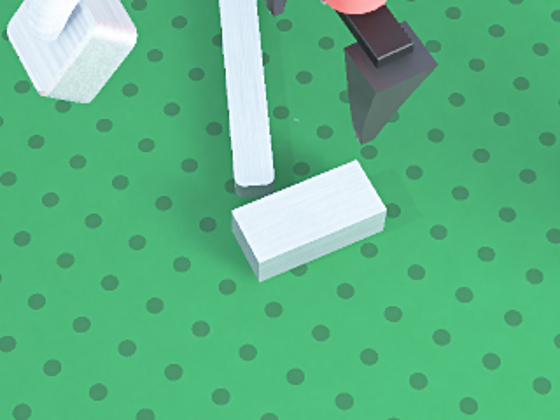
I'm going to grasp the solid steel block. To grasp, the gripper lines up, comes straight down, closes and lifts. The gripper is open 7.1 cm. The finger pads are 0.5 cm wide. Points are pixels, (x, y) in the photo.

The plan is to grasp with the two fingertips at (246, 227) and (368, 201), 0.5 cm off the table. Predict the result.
A finger hits the solid steel block on the way in.
